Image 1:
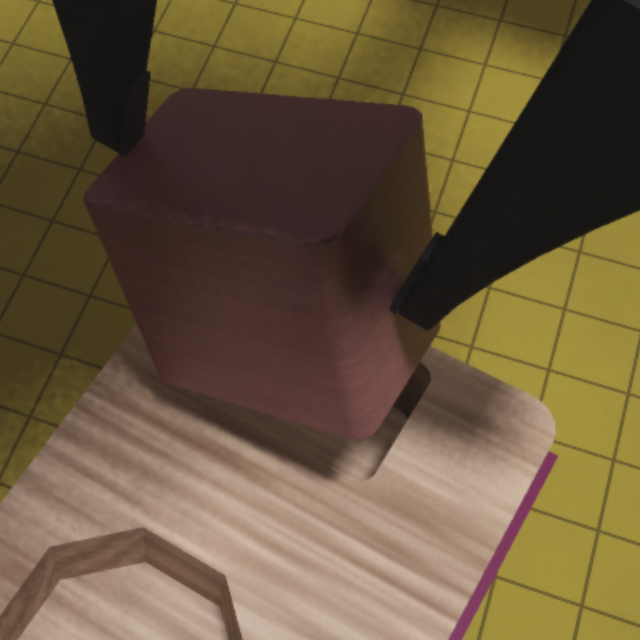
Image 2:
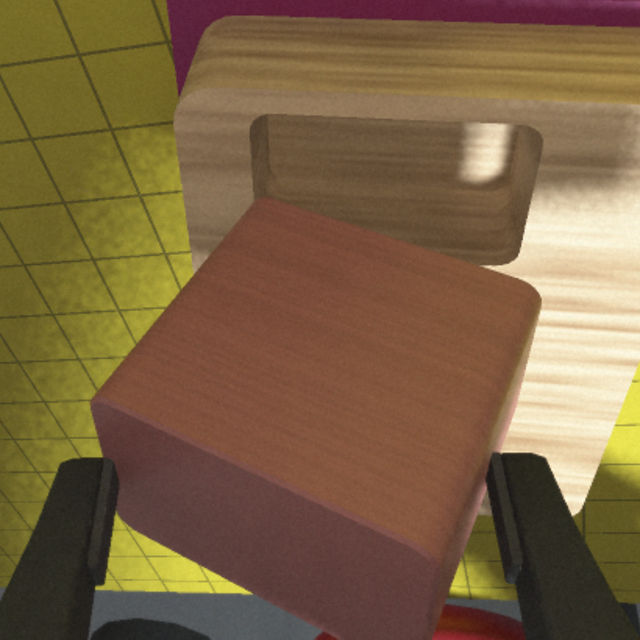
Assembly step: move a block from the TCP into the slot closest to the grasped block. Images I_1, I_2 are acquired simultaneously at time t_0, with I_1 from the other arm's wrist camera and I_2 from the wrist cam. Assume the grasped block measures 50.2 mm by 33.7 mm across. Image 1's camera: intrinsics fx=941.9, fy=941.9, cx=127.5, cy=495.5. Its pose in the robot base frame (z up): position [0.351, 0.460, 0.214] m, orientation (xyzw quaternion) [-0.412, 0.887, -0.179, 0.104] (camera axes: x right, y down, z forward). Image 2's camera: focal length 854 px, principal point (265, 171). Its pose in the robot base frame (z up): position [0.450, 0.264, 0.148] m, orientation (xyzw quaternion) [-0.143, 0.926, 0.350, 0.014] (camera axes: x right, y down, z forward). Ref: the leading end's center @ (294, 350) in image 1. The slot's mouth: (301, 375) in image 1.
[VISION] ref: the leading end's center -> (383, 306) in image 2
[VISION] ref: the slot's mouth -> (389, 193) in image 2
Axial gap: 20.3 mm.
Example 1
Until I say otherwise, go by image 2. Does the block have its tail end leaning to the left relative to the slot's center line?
yes
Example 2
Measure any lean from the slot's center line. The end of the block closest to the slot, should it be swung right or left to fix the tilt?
It should be swung left.
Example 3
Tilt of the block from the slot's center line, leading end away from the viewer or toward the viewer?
away
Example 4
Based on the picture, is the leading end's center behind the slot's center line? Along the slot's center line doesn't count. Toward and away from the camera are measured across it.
yes
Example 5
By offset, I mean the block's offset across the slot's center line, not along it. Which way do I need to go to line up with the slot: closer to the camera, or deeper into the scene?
Closer to the camera.
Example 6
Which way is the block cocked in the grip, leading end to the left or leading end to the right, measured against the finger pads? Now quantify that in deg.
right, 28 degrees
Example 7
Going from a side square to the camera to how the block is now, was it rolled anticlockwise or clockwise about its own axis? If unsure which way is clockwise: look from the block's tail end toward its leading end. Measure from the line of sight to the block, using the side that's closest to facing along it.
anticlockwise
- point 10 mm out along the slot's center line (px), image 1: (307, 351)
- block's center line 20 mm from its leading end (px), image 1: (275, 277)
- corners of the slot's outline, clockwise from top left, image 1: (242, 273), (437, 370), (366, 488), (165, 379)
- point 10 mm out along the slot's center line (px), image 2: (388, 231)
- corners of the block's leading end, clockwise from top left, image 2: (255, 193), (543, 286), (510, 418), (261, 321)
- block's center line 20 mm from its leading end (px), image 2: (335, 391)
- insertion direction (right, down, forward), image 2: [0.13, -0.64, 0.75]
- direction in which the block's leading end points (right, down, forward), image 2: [0.47, -0.56, 0.68]
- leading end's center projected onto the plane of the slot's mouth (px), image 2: (385, 224)
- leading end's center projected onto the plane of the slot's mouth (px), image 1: (283, 400)
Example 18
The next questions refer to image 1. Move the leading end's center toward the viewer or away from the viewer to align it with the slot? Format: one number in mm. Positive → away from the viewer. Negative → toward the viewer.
7.4
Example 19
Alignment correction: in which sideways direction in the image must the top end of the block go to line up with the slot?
Right
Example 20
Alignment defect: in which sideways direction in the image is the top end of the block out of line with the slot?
Left
